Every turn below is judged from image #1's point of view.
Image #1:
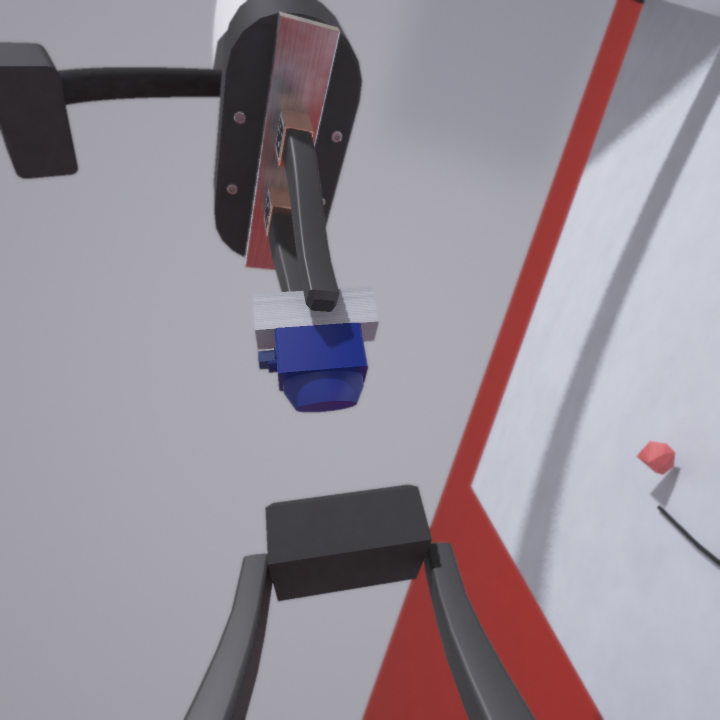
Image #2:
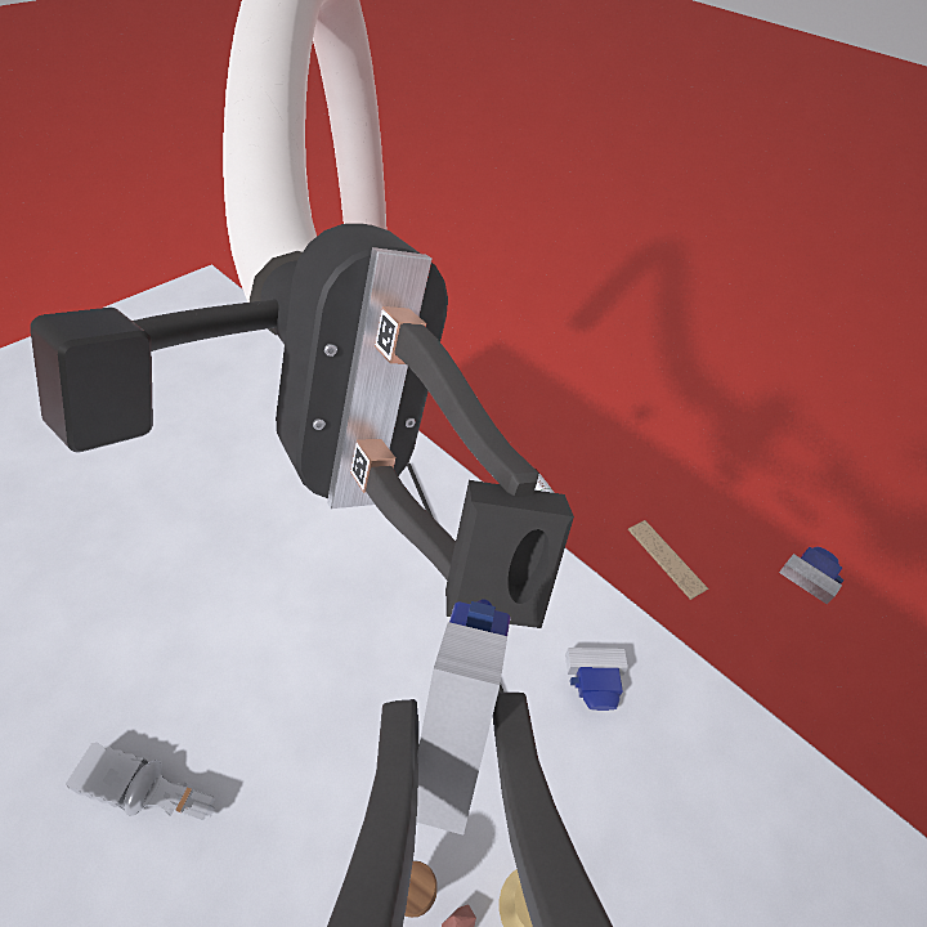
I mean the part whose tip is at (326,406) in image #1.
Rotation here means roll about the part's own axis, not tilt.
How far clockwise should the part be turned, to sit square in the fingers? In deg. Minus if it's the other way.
13
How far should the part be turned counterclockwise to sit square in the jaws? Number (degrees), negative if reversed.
-13
